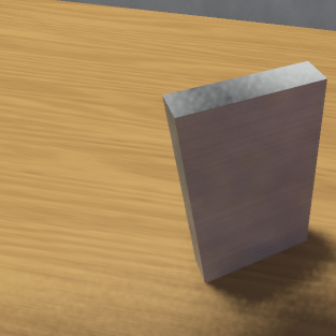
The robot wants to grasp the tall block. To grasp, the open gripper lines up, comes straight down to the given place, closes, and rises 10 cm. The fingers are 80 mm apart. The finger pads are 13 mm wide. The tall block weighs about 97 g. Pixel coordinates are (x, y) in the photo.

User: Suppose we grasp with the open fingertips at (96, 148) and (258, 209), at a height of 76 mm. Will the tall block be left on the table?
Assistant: Yes.
